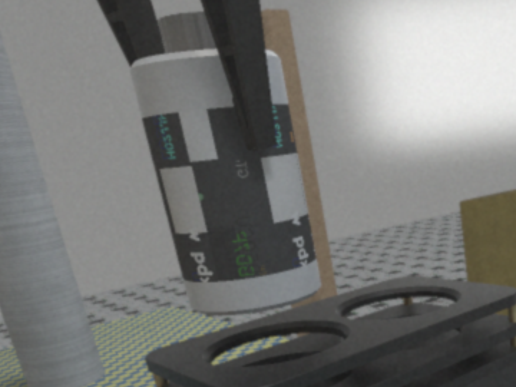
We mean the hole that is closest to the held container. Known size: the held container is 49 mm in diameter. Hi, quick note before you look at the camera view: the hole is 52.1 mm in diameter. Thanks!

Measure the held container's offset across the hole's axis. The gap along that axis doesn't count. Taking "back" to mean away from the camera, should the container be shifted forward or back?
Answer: forward
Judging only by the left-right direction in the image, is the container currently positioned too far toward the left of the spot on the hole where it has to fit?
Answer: Yes
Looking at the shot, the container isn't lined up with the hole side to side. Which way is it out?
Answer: Left
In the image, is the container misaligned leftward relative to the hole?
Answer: Yes
